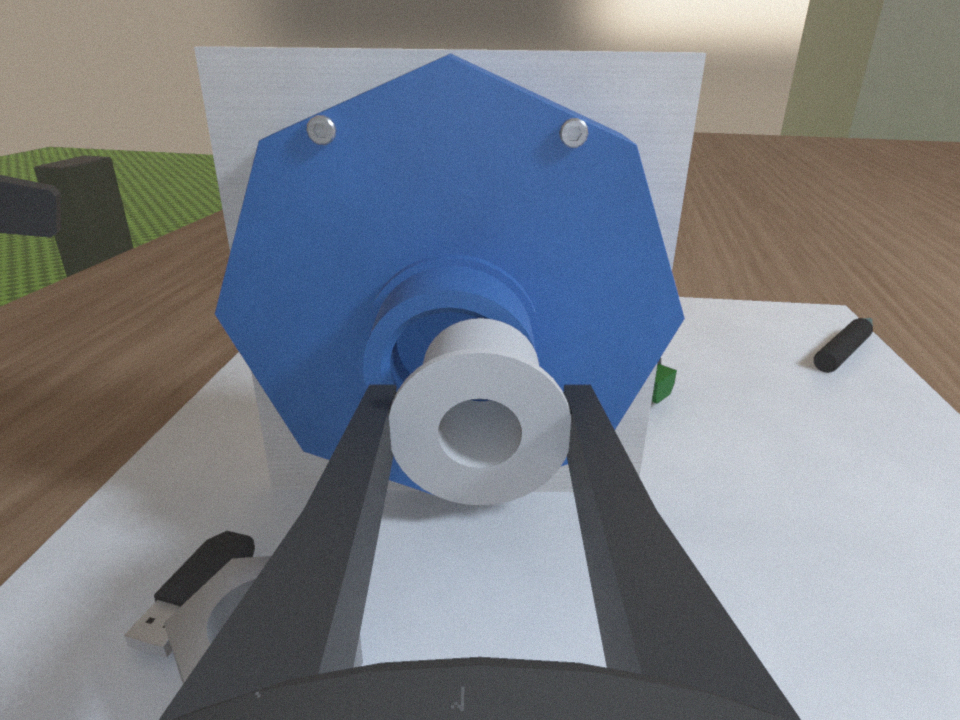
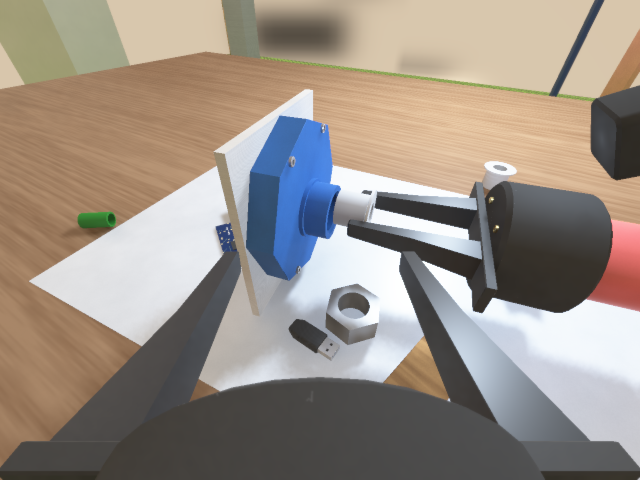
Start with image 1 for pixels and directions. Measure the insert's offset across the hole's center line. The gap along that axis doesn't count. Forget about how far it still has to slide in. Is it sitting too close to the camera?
Yes

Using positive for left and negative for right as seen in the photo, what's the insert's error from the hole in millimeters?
-7 mm

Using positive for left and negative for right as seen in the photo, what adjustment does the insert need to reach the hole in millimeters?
+7 mm
